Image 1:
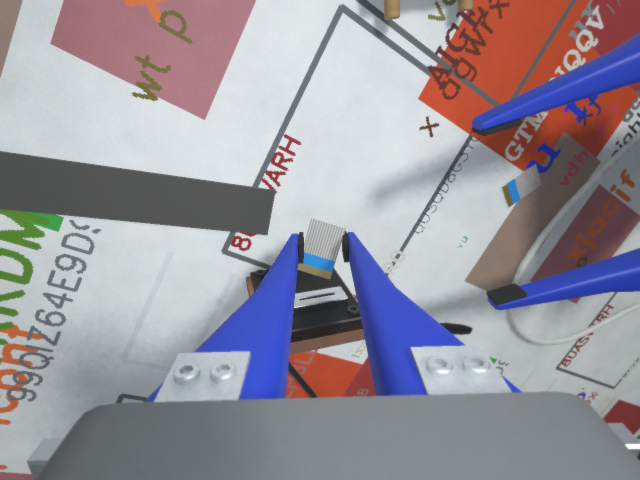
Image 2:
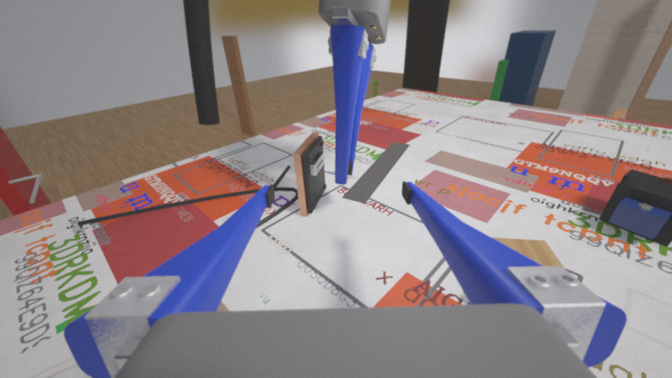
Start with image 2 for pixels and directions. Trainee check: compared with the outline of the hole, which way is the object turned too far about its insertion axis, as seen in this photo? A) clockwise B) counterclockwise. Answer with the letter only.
A
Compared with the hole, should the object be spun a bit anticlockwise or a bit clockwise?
anticlockwise
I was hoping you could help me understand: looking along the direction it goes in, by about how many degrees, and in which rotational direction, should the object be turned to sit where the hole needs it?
24° counterclockwise
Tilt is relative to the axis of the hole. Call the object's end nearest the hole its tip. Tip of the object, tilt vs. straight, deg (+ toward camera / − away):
-15°
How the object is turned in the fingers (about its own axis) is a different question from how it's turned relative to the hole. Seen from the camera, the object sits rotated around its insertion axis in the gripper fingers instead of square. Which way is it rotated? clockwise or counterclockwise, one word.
clockwise
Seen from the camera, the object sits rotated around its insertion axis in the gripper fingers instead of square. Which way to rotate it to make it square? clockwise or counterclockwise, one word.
counterclockwise
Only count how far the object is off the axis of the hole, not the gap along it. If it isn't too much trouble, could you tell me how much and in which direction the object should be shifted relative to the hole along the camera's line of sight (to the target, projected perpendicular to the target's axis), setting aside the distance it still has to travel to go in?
3.3 mm toward the camera
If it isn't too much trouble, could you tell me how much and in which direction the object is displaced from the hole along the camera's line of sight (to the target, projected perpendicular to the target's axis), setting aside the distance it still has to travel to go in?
3.3 mm away from the camera
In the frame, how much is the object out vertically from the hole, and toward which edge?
6.7 mm, toward the bottom edge
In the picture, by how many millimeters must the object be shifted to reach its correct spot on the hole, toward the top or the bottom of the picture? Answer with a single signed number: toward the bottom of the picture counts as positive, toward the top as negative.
-6.7 mm
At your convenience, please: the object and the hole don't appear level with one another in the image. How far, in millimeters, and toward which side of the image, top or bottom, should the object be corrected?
Toward the top, 6.7 mm
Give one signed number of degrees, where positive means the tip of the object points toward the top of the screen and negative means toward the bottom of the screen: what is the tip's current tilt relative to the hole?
9
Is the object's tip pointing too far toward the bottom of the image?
No
